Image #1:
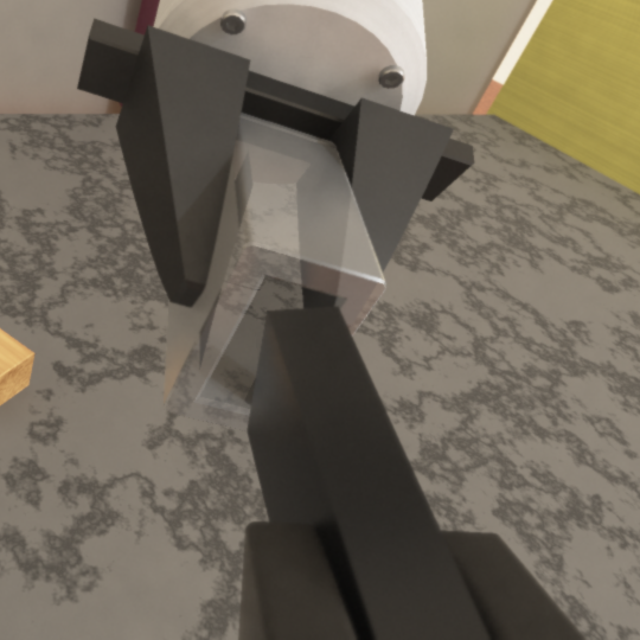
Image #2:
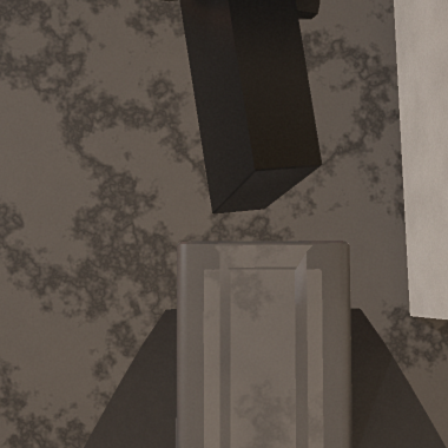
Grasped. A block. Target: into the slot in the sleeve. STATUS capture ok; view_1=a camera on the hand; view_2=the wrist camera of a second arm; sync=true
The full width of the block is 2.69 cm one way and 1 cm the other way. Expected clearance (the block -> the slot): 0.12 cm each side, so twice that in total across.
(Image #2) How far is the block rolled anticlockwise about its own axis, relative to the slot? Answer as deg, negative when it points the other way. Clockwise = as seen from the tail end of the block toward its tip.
+17
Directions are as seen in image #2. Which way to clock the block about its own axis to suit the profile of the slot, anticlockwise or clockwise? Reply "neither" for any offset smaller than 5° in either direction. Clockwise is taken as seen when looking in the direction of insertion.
clockwise
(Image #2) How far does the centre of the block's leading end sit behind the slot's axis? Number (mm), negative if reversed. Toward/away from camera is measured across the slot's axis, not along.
-6
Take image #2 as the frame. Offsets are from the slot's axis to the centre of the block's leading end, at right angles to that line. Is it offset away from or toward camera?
Toward
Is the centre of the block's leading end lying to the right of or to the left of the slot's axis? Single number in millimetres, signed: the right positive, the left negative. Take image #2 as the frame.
0
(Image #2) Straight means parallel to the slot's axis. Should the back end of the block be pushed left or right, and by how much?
Right, 9°
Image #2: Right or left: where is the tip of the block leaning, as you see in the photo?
right
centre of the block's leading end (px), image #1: (288, 372)
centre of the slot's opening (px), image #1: (264, 354)
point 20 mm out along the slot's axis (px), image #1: (276, 452)
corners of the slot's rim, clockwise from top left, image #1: (265, 279), (340, 300), (263, 416), (199, 400)
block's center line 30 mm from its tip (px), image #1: (353, 567)
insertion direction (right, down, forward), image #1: [0.05, -0.63, 0.77]
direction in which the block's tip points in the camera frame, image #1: [-0.09, -0.66, 0.75]
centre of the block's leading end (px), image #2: (260, 193)
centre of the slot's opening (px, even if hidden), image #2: (262, 258)
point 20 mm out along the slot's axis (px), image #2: (262, 140)
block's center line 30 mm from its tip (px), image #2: (232, 10)
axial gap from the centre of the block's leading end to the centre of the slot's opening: 10 mm
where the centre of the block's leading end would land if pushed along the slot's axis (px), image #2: (261, 253)
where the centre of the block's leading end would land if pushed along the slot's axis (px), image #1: (281, 329)
